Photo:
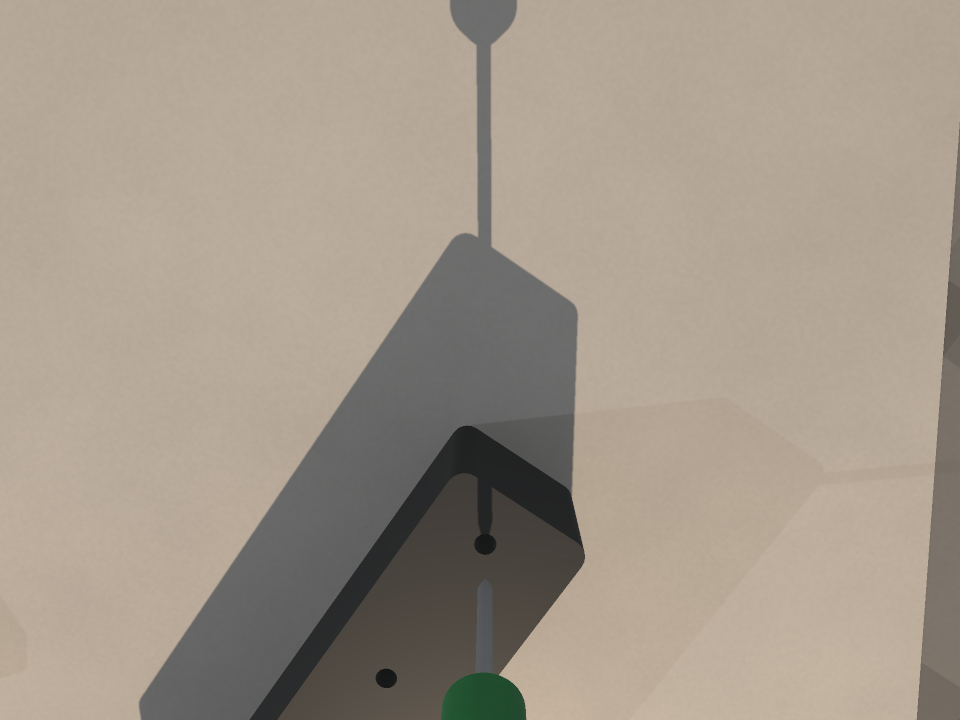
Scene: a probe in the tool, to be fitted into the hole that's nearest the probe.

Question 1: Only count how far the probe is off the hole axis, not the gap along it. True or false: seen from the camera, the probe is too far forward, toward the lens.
False

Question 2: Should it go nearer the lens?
Yes
